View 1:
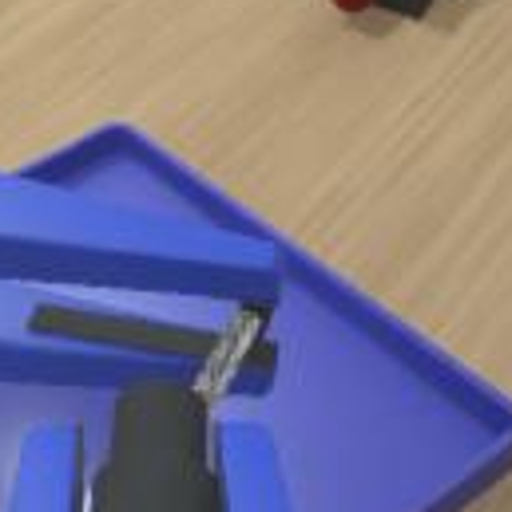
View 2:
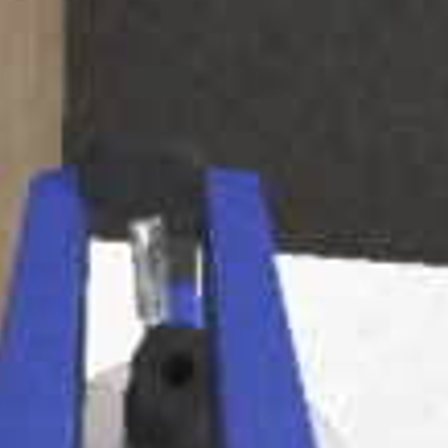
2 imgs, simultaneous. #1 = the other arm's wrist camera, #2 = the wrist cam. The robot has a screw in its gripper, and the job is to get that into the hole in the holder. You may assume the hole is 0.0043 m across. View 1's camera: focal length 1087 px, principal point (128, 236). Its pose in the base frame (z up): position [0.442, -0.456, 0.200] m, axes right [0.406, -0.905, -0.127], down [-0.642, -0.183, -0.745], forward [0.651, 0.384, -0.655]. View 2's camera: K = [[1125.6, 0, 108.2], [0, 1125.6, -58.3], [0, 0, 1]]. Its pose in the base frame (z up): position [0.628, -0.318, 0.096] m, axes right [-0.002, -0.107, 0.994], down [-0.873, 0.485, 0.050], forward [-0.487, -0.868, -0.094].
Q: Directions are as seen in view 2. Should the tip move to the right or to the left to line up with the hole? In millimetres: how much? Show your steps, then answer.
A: Tip at (152, 313), hole at (177, 369)
Gap along the axis ≈ 4.4 mm
Pushed straight in, it lands at (153, 327)
Its miss has a component of 20.1 px to the left
Scale that way ≈ 8.22 px/mm
Offset = 20.1 / 8.22 = 2.4 mm
So: right, 2.4 mm
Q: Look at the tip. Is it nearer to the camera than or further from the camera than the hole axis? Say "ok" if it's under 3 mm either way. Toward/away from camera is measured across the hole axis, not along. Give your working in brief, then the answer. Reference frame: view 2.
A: View 2: tip at (152, 313), hole at (177, 369)
View 1: tip at (204, 398), hole at (161, 408)
Let g be the gap along the axis, d the offset away from view 2's camera, and s the offset to the right in view 2
s ≈ -2.4 mm
In view 2 it looks 6.5 mm out along the axis: 0.34 g + 0.94 d + 0.02 s = 6.5
In view 1 it looks 1.8 mm out along the axis: 0.76 g + 0.65 s = 1.8
Solving: g = 4.4 mm, d = 5.4 mm
So: further
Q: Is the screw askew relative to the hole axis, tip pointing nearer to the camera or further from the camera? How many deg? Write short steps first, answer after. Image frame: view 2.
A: If it were straight, the screw would be seen about 23° from end-on
It's seen about 43° from end-on
Its rear end leans 43 - 23 = 20° further from the camera, so its tip points nearer to the camera
So: nearer, 20°
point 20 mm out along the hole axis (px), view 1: (168, 299)
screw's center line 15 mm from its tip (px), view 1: (244, 323)
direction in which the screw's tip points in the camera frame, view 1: [-0.42, 0.59, -0.69]
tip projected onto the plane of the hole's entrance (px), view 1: (203, 424)
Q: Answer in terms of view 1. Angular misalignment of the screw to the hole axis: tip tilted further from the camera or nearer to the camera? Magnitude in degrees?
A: 0°
